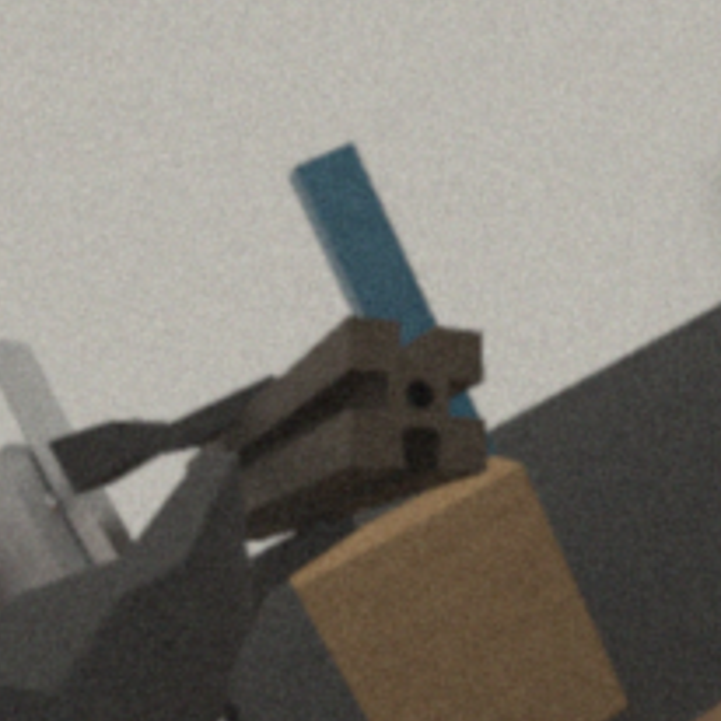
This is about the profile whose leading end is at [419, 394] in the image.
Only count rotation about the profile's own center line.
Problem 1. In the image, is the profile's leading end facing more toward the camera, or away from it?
Toward
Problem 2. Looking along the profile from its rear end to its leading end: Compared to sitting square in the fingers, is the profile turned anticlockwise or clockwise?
Anticlockwise
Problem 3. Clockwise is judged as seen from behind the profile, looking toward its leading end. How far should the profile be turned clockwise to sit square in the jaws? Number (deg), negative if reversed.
32
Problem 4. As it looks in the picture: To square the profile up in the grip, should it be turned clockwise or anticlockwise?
Anticlockwise
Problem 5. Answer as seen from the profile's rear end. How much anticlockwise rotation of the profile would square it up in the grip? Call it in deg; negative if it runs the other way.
-32
